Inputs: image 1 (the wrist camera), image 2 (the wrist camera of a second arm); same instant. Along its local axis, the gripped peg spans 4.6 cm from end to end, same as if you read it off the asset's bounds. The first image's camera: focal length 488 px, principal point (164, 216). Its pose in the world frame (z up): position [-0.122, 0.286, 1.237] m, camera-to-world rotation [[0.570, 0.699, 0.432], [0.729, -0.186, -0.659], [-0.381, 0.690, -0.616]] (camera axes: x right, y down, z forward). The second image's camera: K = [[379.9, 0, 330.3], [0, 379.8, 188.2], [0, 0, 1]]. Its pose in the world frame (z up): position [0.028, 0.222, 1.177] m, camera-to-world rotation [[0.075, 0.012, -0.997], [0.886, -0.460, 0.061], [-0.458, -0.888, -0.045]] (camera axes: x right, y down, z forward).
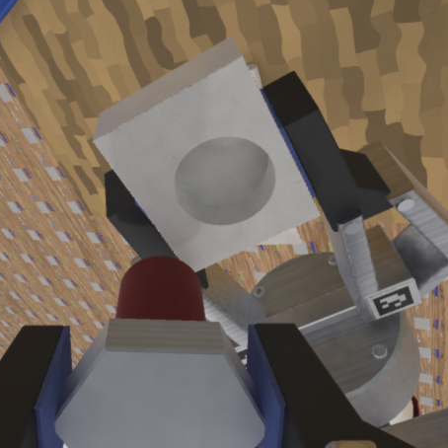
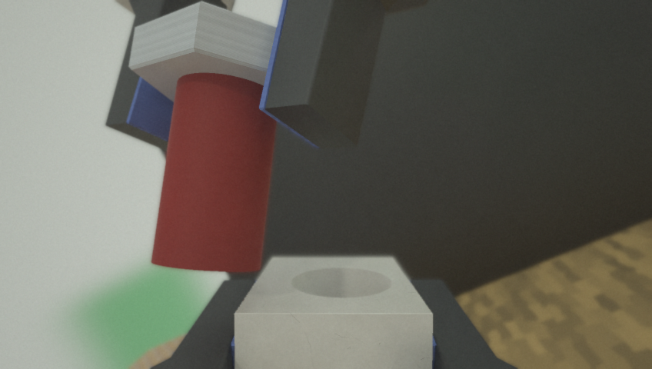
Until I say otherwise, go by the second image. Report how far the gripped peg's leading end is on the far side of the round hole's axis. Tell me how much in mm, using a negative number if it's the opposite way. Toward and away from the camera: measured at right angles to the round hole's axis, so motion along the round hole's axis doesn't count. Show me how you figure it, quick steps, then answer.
The second image: tip at (207, 265), round hole at (341, 280)
The first image: tip at (160, 292), round hole at (224, 183)
Let g be the gap along the axis, d the offset away from the second image's camera, and s the offset to the right in the second image
s ≈ -30.2 mm
In the second image it looks 2.9 mm out along the axis: 0.96 g + 0.28 d + 0.05 s = 2.9
In the first image it looks 24.0 mm out along the axis: 0.51 g - 0.79 d - 0.33 s = 24.0
Solving: g = 8.2 mm, d = -12.5 mm
So: -12.5
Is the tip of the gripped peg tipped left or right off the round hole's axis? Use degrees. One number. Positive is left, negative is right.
6
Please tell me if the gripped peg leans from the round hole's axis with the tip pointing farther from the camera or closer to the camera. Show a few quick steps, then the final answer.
If it were straight, the gripped peg would be seen about 76° from end-on
It's seen about 84° from end-on
Its tail end leans 84 - 76 = 8° farther from the camera, so its tip points closer to the camera
So: closer
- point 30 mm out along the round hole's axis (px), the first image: (242, 259)
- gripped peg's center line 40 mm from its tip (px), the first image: (160, 403)
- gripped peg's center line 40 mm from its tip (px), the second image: (231, 81)
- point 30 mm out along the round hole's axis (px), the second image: (341, 161)
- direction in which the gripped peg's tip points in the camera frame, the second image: [-0.09, 0.99, -0.12]
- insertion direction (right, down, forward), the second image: [0.00, 1.00, 0.05]
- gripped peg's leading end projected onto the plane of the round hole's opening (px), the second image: (208, 303)
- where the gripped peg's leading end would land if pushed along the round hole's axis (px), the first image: (160, 272)
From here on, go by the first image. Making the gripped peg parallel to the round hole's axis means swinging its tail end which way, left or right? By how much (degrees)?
left, 1°
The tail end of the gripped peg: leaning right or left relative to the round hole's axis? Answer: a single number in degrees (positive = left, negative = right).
-1
